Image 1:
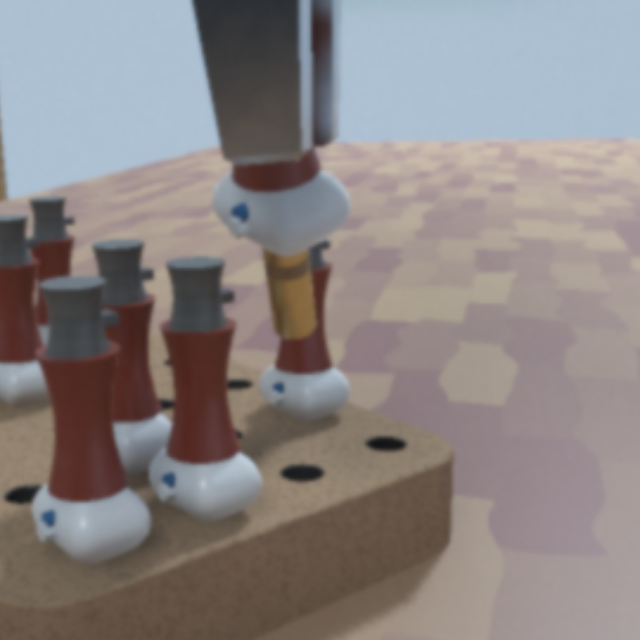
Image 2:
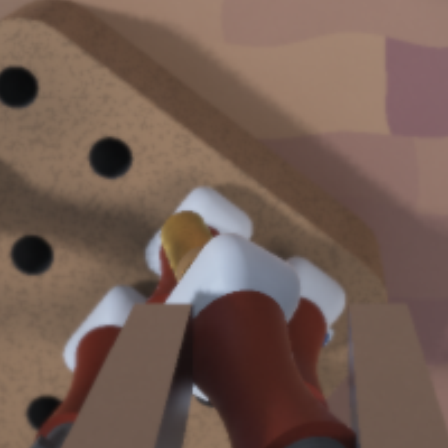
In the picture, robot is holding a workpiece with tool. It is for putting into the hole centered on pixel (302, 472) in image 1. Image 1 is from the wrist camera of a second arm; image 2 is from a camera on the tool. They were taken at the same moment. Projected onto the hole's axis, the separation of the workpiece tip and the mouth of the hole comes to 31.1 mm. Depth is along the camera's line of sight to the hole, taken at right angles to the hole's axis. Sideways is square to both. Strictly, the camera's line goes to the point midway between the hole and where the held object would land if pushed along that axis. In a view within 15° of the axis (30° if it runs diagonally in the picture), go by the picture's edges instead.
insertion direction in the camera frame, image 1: [0.03, 0.96, 0.26]
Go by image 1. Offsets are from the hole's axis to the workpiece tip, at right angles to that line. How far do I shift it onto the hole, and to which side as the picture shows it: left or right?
1 mm to the right
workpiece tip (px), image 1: (294, 327)
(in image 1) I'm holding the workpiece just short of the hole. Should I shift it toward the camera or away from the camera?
I should shift it away from the camera.
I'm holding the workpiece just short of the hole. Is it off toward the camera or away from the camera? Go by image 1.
It's off toward the camera.
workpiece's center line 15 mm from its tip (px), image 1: (284, 239)
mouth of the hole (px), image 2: (110, 158)
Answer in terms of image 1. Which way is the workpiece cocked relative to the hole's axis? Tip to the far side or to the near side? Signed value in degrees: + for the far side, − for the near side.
21
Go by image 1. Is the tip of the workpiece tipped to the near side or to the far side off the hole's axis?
far side
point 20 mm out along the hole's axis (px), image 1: (300, 362)
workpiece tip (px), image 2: (183, 231)
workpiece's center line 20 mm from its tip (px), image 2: (221, 313)
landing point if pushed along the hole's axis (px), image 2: (211, 144)
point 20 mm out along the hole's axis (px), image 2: (77, 211)
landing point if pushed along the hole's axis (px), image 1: (297, 519)
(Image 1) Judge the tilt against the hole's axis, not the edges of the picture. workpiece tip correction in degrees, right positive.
-5
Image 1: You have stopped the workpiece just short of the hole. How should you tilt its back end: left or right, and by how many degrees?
Right, 5°
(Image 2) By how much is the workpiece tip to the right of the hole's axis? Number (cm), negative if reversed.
1.5
